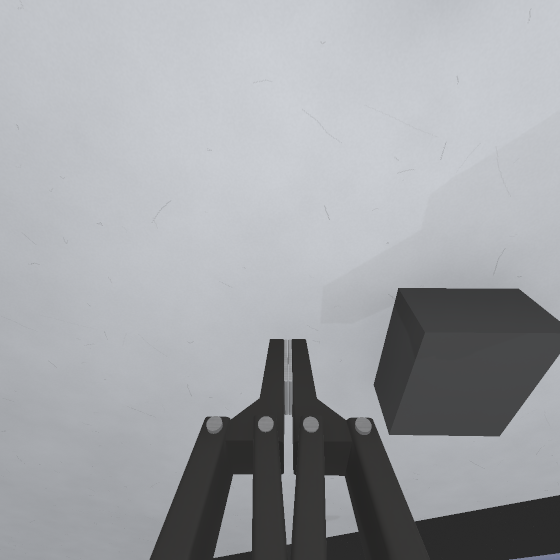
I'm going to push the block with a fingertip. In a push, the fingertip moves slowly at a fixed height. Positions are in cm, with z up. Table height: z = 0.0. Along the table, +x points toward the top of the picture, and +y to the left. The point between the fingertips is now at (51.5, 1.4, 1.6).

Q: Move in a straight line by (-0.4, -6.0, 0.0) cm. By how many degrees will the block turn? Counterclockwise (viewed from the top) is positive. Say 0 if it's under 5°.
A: 0

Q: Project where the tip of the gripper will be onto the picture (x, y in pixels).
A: (426, 365)

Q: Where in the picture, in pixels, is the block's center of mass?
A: (450, 365)

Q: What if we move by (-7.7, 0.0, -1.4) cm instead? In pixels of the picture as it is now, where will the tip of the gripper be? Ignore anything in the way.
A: (286, 426)

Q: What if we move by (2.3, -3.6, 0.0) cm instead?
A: (383, 316)
